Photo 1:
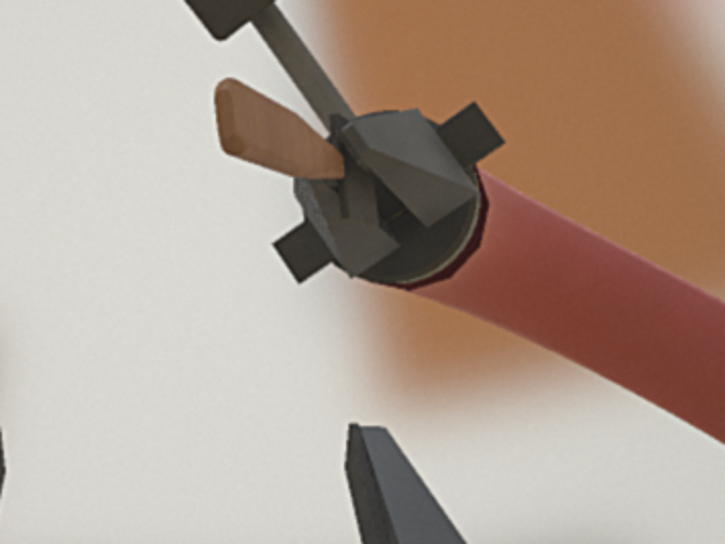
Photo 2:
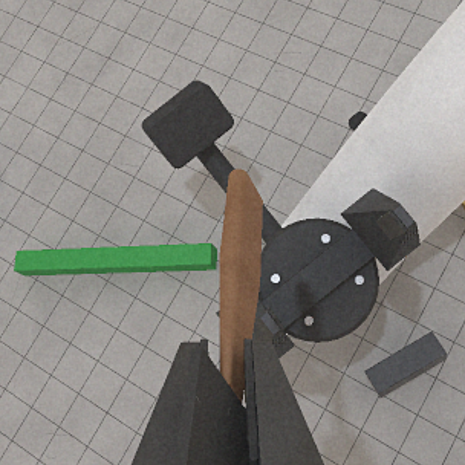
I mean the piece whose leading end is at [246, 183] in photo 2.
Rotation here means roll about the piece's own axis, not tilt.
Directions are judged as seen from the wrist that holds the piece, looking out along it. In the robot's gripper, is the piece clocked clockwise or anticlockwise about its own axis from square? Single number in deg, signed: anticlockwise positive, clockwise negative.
27

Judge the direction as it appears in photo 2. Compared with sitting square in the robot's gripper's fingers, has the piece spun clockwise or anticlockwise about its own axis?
Anticlockwise

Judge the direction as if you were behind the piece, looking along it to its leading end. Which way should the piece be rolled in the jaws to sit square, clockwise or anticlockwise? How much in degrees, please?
27° clockwise
